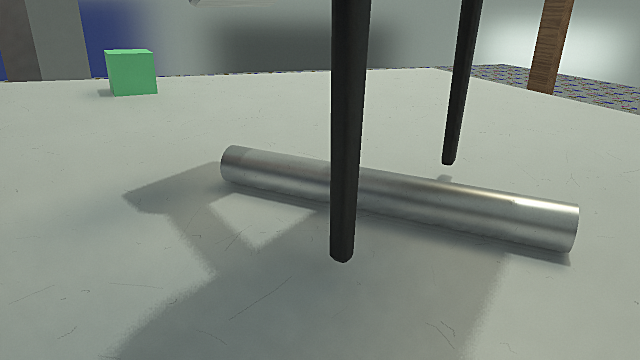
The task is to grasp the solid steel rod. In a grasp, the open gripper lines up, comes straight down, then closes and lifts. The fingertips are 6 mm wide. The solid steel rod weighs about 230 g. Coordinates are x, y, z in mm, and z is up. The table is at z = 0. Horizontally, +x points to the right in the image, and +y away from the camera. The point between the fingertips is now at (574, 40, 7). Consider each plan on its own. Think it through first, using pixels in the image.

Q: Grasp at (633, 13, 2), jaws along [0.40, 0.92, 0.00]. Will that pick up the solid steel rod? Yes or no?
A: Open fingertips: (633, 347) and (582, 197)
Their height above the table: 2 mm
Way in: clear.
Between the pads: nothing. They close 7 mm to the side of it.
Answer: No

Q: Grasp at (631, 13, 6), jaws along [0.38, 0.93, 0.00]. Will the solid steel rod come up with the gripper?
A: Open fingertips: (635, 336) and (577, 189)
Their height above the table: 6 mm
Way in: clear.
Between the pads: nothing. They close 5 mm to the side of it.
Answer: No.
